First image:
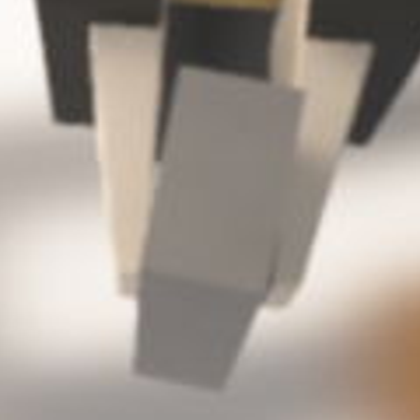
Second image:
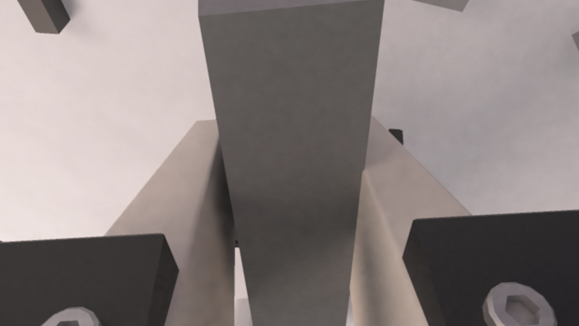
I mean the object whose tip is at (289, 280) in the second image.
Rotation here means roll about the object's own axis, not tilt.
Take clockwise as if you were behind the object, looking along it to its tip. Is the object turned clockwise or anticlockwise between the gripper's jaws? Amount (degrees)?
Anticlockwise, 7 degrees

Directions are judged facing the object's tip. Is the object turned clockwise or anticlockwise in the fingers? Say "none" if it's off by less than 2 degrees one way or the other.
Clockwise

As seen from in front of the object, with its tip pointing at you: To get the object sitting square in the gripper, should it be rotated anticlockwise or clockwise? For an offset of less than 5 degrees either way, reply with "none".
Anticlockwise

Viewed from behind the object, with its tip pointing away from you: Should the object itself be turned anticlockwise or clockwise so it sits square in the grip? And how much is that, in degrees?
Clockwise, 7 degrees
